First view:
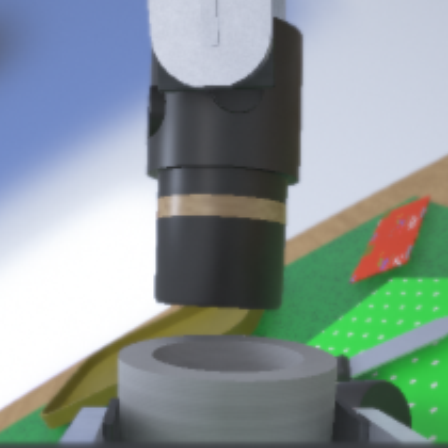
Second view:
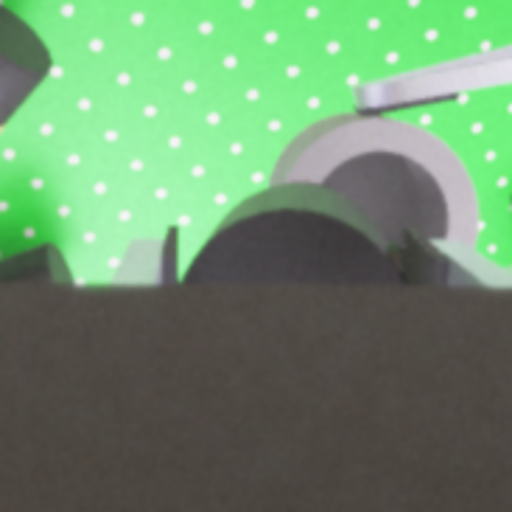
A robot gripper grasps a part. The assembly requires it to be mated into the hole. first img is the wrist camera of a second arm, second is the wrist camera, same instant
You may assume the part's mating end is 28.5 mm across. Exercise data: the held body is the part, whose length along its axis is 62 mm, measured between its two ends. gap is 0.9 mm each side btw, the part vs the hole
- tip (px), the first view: [217, 306]
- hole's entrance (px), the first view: [227, 354]
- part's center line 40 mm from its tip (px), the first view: [224, 128]
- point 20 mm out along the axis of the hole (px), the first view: [230, 254]
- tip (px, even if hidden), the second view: [301, 251]
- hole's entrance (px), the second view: [379, 223]
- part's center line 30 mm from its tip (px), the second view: [296, 281]
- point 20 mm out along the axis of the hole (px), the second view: [398, 239]
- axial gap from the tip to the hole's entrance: 7.1 mm
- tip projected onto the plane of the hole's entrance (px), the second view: [297, 244]
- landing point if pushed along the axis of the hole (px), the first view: [216, 337]
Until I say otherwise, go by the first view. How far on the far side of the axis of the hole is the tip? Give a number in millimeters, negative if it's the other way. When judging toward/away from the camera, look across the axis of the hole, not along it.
17.7
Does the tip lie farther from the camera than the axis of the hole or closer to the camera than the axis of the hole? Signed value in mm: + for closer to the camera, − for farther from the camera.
-17.7
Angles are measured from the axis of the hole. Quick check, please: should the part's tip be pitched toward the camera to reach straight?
No
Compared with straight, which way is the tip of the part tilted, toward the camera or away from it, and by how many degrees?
Toward the camera, 7°
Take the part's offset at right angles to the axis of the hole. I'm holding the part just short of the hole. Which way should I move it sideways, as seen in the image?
Right.
